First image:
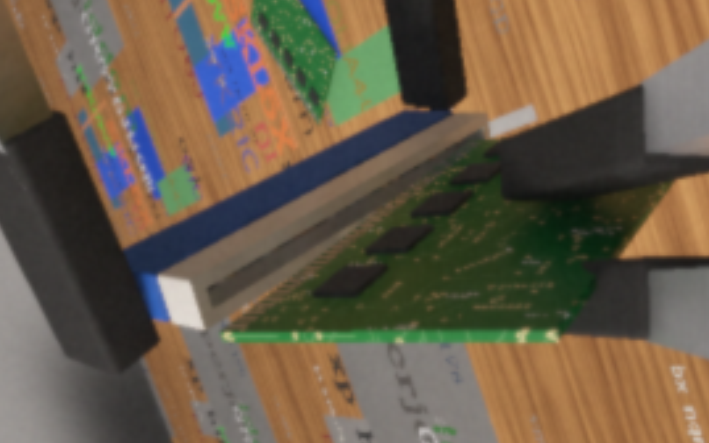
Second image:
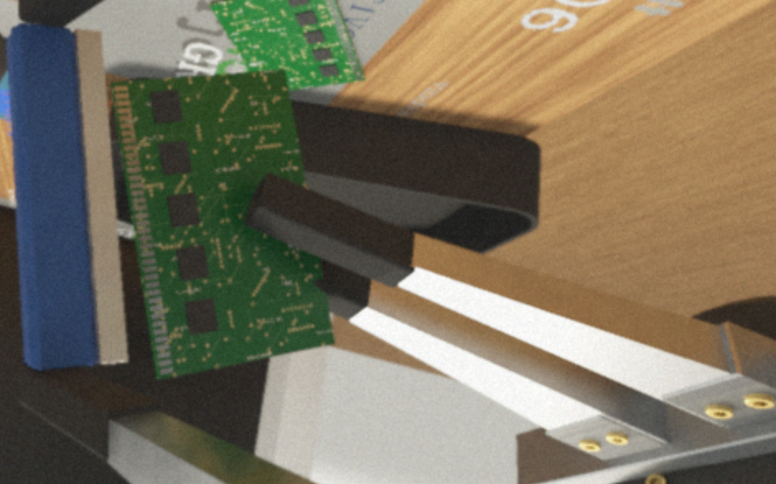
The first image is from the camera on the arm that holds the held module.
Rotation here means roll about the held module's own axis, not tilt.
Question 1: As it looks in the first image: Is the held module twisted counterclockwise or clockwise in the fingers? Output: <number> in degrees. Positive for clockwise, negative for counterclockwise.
-27
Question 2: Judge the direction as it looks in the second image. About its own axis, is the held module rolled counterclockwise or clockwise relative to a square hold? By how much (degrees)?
clockwise, 27°
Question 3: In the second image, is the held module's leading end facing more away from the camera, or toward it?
toward
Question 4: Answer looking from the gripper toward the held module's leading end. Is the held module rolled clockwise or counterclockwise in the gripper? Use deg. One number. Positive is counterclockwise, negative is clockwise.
27
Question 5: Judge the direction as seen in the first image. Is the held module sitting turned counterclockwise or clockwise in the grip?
counterclockwise
